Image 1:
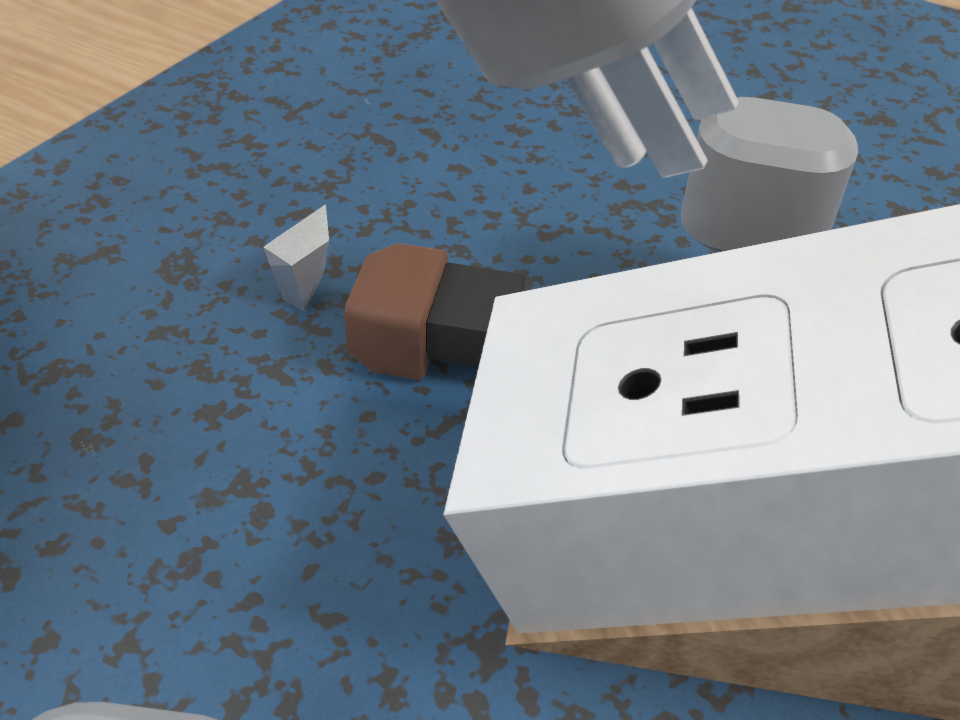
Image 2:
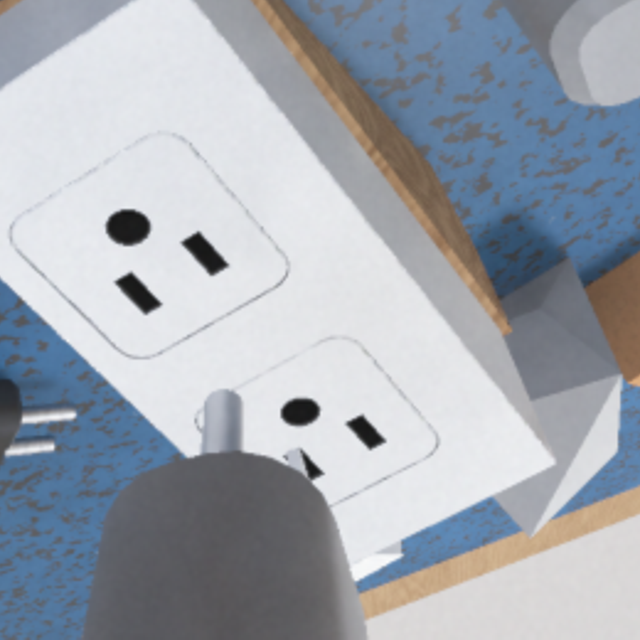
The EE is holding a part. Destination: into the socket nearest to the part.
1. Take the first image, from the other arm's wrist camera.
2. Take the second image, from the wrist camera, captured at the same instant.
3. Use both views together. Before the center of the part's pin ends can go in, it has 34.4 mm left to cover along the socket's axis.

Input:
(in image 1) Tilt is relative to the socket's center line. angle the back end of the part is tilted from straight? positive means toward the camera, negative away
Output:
-5°
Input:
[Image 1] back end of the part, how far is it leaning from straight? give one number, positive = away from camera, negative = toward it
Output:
+5°
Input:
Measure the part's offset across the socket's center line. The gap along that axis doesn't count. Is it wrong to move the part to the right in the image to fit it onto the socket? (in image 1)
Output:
Yes
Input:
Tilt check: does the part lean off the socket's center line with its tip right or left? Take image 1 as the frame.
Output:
right
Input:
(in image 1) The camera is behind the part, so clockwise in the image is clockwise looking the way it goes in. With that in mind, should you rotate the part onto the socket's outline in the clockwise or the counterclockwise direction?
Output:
Rotate it in the counterclockwise direction.
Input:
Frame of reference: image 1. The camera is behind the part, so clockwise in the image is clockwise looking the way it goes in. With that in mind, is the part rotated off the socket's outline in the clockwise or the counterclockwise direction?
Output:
It's rotated off in the clockwise direction.
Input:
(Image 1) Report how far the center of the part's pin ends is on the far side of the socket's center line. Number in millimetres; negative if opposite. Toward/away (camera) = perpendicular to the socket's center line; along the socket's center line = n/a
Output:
+6.3
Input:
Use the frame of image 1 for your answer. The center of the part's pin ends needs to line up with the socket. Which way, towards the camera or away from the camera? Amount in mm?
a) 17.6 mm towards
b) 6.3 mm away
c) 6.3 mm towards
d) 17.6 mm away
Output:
c
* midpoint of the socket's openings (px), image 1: [676, 377]
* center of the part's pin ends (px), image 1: [668, 149]
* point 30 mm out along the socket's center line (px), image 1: [620, 222]
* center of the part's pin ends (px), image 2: [237, 444]
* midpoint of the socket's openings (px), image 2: [151, 252]
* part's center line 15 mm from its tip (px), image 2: [235, 542]
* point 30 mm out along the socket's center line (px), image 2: [146, 410]
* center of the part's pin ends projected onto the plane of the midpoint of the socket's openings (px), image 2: [223, 258]
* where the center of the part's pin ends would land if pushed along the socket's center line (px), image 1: [725, 333]
